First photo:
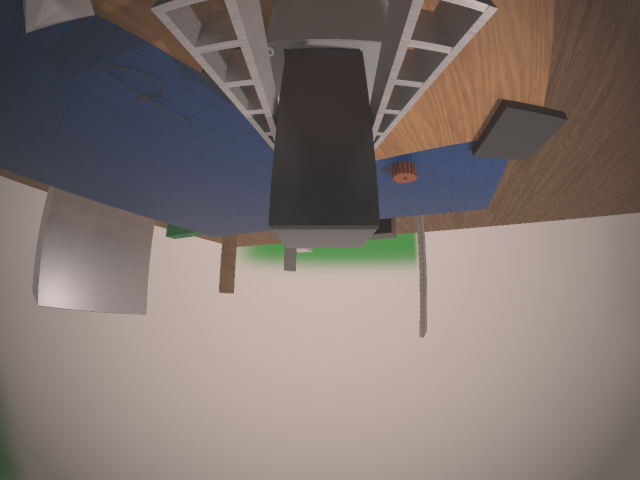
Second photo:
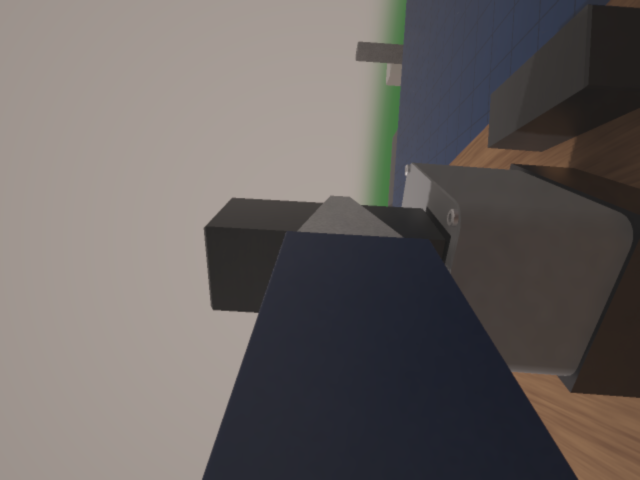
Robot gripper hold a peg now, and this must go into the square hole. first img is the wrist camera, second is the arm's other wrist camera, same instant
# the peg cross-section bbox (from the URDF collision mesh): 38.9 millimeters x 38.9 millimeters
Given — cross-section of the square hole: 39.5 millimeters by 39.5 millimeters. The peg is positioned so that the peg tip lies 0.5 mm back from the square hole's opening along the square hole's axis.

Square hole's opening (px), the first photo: (322, 74)
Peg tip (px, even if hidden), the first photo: (324, 74)
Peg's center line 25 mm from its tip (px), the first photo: (324, 105)
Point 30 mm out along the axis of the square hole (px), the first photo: (321, 112)
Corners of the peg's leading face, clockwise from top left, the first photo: (288, 50), (359, 50), (353, 95), (294, 95)
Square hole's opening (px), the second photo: (429, 259)
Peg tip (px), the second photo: (427, 262)
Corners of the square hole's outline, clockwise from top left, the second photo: (426, 205), (451, 236), (432, 321), (413, 276)
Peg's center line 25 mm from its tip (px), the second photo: (373, 259)
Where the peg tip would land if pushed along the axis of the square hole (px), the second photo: (428, 262)
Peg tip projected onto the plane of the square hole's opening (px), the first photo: (324, 73)
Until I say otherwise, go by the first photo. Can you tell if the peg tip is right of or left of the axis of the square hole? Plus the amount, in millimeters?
1 mm right
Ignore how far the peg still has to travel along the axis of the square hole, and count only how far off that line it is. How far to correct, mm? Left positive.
1 mm
